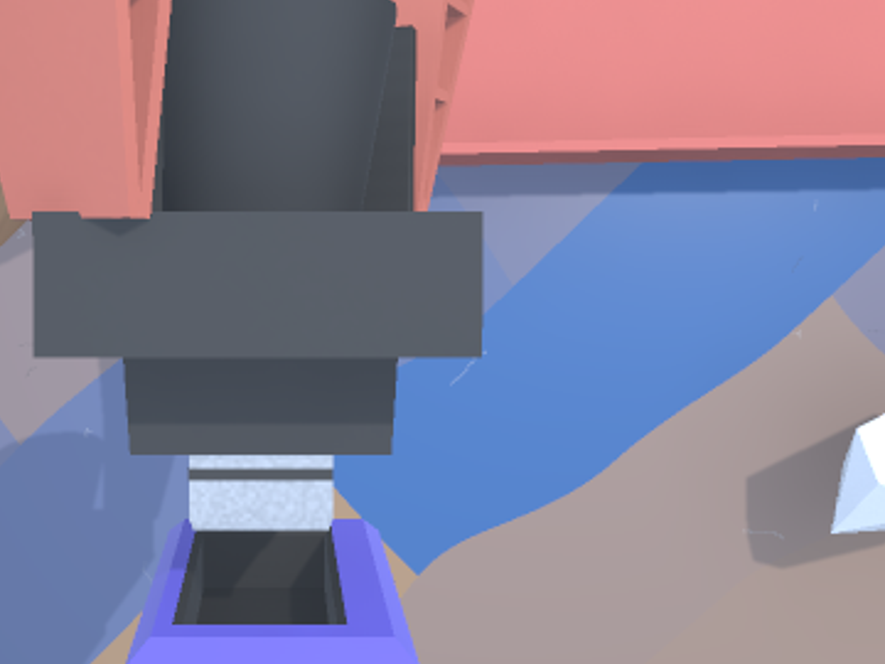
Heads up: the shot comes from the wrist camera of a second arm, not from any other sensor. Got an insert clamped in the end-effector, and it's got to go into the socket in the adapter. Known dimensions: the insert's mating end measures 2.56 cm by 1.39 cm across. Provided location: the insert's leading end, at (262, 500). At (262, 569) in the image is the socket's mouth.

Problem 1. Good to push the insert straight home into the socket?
No. Tilt the insert's tail end 4° towards the camera, pivoting on its tip. Then slide it straight in.
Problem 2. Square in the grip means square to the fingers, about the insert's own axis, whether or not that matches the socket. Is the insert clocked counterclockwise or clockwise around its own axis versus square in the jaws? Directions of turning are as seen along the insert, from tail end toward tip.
counterclockwise
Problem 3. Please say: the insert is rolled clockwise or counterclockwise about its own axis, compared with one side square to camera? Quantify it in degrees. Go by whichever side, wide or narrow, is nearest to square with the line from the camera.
1° clockwise
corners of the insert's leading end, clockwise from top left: (210, 477), (318, 477), (328, 529), (193, 529)
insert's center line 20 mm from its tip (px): (262, 317)
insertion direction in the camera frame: [0.00, 0.99, 0.11]
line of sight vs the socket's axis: 69°
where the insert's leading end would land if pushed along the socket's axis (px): (263, 569)
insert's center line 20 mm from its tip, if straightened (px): (262, 319)
